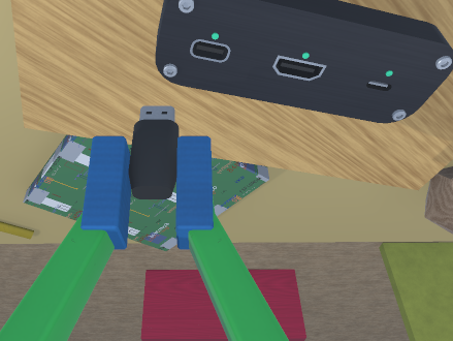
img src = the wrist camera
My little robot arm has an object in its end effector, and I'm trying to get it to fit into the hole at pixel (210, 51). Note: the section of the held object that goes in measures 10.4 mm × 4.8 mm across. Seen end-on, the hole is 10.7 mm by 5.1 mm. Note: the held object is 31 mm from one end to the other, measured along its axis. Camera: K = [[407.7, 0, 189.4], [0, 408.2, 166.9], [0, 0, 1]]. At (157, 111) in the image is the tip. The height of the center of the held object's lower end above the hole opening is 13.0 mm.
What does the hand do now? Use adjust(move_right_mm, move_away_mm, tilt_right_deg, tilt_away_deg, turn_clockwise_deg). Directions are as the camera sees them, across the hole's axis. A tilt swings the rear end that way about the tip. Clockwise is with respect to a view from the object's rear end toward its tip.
adjust(15.5, -12.7, 0, 0, 13)
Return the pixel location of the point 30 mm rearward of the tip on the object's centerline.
(152, 191)
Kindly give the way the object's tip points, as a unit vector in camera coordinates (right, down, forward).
[0.00, -0.77, 0.64]
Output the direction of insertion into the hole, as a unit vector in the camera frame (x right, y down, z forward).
[0.00, -0.77, 0.64]
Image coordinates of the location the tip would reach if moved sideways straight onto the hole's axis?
(211, 78)
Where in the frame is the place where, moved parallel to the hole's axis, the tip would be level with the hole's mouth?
(159, 83)
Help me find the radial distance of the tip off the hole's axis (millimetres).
20 mm
